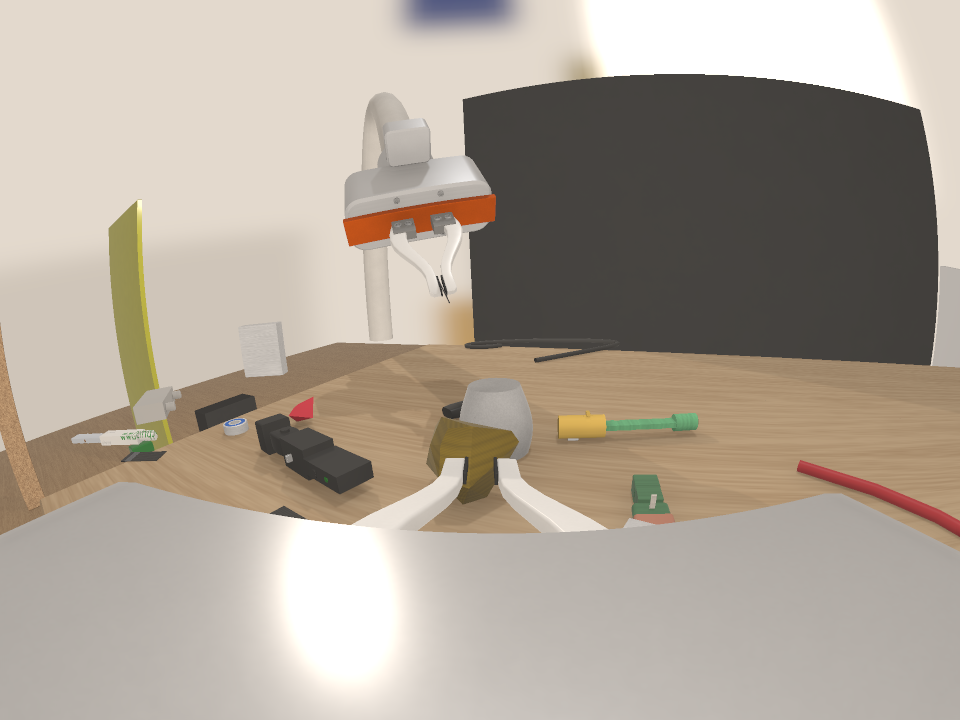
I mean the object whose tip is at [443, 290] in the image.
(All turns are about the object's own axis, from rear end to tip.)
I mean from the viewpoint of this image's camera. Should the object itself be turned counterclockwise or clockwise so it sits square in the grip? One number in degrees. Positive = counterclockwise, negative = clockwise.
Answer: -15
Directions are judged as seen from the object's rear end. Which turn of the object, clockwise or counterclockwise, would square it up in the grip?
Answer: counterclockwise
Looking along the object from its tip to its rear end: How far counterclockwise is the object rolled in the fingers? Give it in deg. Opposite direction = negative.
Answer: 15
